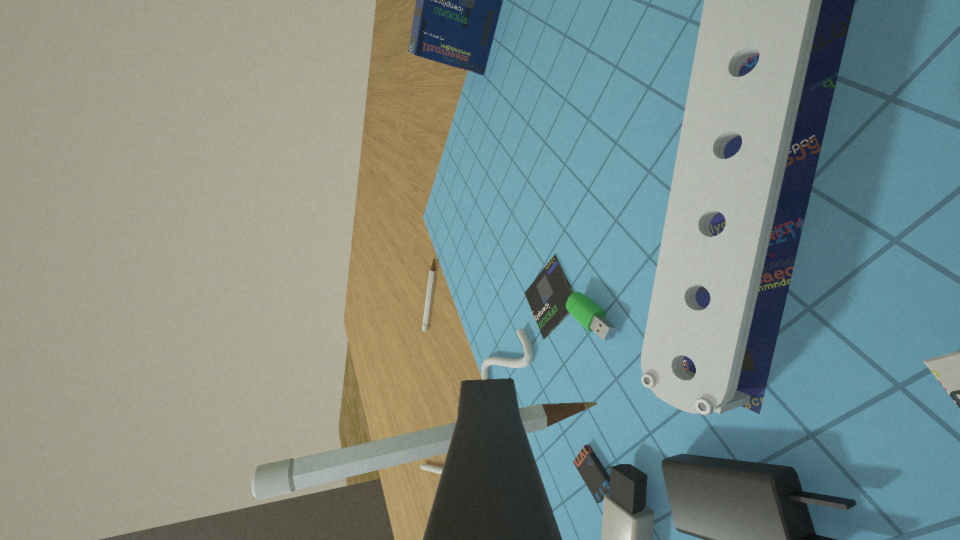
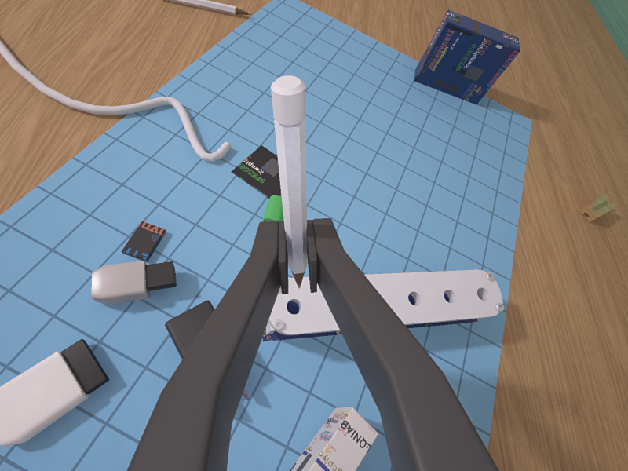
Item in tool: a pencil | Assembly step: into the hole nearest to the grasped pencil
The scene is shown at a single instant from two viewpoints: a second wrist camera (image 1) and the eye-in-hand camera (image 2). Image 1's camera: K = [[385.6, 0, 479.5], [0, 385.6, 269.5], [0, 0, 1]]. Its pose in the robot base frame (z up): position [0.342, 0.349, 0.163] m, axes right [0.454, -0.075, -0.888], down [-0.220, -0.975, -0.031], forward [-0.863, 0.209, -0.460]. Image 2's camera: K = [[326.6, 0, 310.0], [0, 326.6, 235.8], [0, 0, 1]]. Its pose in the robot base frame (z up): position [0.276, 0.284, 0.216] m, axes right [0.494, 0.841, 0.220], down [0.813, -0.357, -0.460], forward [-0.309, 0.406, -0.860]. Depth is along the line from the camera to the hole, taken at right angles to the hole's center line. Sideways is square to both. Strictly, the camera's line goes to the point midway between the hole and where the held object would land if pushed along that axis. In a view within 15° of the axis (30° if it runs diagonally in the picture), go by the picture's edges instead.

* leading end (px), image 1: (596, 403)
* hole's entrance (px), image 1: (683, 367)
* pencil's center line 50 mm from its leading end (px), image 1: (435, 441)
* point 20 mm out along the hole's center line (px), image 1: (650, 375)
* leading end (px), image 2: (299, 287)
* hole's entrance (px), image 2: (294, 306)
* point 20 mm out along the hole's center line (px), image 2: (301, 299)
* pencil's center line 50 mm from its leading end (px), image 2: (295, 214)
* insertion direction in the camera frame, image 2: [-0.23, 0.37, 0.90]
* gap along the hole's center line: 44.5 mm
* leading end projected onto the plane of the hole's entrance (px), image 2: (283, 305)
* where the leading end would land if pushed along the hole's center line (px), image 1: (677, 382)

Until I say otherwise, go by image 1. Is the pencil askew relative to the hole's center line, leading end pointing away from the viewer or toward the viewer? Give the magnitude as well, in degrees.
toward, 20°

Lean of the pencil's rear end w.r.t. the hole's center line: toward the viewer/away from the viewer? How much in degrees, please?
away, 20°

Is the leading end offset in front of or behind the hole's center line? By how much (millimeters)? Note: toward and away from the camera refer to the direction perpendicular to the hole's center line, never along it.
behind, 4.2 mm

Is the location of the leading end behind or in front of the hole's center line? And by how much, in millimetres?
behind, 4.2 mm

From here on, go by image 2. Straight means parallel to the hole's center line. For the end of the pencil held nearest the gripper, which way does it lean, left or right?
left

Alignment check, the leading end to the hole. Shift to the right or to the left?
right

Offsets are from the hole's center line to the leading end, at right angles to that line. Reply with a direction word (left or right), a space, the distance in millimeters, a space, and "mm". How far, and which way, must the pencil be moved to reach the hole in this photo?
right 6.1 mm
